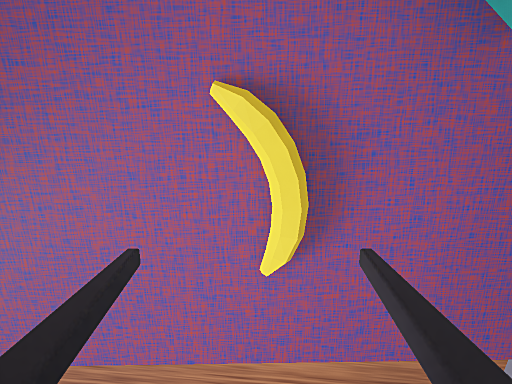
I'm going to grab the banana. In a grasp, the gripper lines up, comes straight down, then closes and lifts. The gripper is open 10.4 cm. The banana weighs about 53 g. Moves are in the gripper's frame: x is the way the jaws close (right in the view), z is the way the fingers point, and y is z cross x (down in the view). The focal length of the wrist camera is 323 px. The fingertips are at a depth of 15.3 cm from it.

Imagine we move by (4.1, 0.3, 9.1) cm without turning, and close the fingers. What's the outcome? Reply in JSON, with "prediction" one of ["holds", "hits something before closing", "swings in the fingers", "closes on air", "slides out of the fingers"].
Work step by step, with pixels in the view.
Open fingertips: (237, 202) and (377, 202)
Their height above the table: 0.6 cm
Way in: clear.
The fingers overlap it by 1.7 cm from their tips.
Width at the pads: 2.6 cm
Once gripped, the pads press on it about 10° from head-on.
Weight: about 53 g
Center of mass: (275, 180), 2.1 cm horizontally from the middle of where it's gripped
The pads can hold that.
Answer: {"prediction": "holds"}

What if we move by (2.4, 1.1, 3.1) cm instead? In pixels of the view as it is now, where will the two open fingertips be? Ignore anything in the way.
(203, 248) and (384, 248)

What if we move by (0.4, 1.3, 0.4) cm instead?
(153, 276) and (363, 276)

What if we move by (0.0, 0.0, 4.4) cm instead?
(165, 221) and (337, 221)

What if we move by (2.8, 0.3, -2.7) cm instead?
(187, 294) and (451, 294)
